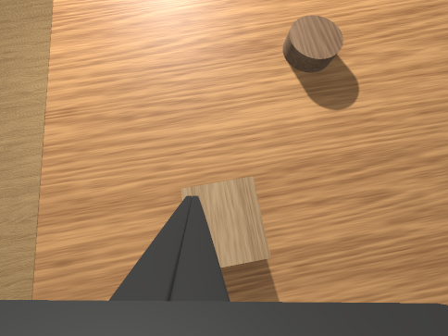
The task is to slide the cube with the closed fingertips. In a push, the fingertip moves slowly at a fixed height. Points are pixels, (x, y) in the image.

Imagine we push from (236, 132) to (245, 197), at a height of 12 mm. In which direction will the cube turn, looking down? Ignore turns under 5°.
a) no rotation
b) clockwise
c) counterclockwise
b
